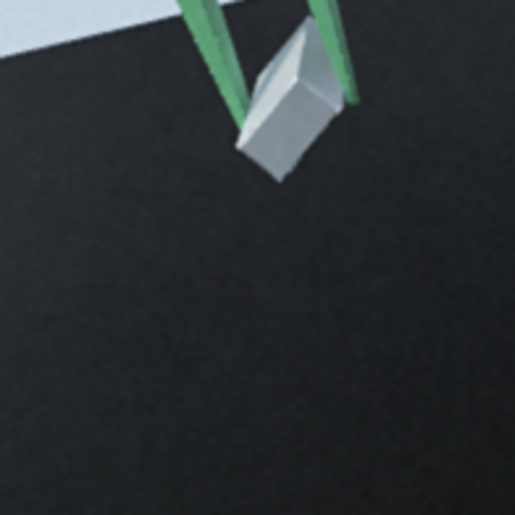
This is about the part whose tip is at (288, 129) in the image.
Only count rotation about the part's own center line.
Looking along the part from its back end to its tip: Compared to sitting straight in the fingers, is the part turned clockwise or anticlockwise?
Clockwise

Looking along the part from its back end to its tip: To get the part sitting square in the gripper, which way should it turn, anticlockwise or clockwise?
Anticlockwise

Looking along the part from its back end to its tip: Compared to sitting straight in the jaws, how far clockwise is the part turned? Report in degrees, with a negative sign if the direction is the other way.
29

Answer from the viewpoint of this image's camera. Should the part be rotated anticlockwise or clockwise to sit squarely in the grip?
Clockwise
